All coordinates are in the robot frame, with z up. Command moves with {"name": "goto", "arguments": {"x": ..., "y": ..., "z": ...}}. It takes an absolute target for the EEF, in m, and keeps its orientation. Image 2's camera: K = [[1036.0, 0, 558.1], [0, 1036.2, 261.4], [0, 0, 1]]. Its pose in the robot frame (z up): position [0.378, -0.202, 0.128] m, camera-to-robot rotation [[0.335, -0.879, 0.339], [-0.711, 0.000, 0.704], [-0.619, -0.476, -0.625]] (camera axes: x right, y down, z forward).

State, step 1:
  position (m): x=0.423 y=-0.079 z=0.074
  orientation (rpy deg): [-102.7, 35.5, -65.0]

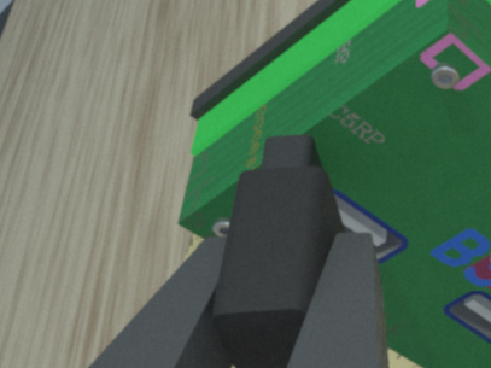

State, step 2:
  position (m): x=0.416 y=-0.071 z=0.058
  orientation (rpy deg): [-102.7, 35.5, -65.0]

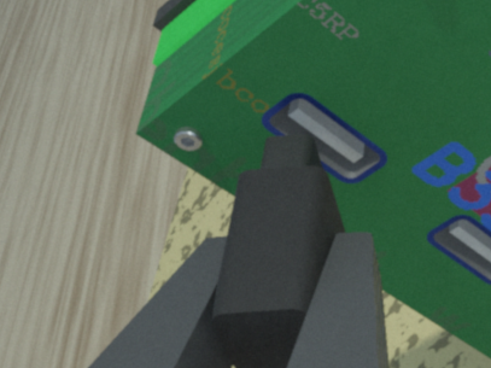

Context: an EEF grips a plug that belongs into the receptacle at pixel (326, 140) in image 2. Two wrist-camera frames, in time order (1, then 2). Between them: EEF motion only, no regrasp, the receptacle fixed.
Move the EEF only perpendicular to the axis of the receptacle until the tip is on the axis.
{"name": "goto", "arguments": {"x": 0.418, "y": -0.074, "z": 0.057}}
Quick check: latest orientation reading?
[-102.7, 35.5, -65.0]
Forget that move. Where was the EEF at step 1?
x=0.423 y=-0.079 z=0.074
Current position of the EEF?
x=0.416 y=-0.071 z=0.058
